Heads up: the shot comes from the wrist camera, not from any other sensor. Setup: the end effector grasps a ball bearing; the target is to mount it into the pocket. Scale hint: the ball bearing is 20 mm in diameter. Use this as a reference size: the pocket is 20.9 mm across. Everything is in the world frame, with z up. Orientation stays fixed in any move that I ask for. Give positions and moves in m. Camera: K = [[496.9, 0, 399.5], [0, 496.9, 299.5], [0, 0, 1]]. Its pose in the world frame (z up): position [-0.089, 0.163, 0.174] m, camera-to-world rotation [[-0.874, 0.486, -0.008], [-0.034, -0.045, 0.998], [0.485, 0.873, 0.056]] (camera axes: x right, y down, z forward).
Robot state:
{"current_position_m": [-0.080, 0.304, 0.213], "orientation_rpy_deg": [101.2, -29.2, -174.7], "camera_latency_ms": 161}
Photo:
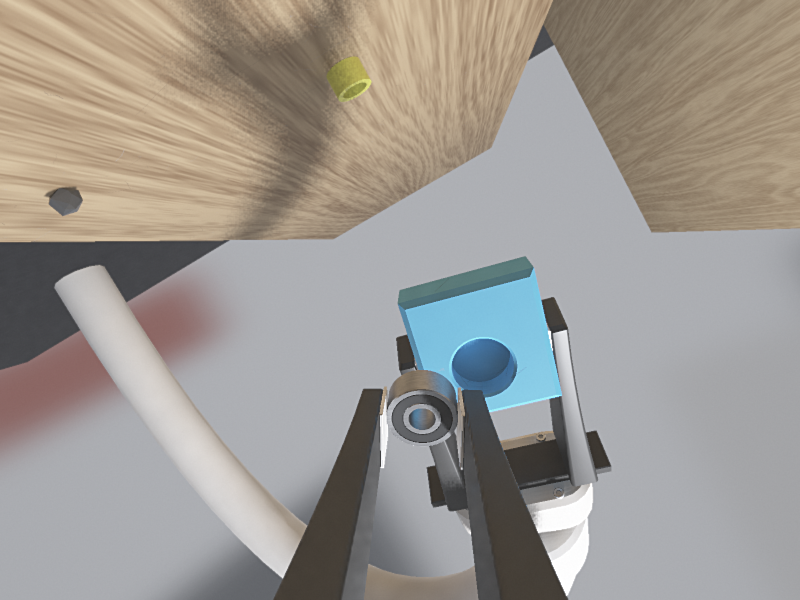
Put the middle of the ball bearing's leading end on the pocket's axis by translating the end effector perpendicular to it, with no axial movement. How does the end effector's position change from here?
[-0.017, -0.001, 0.010]
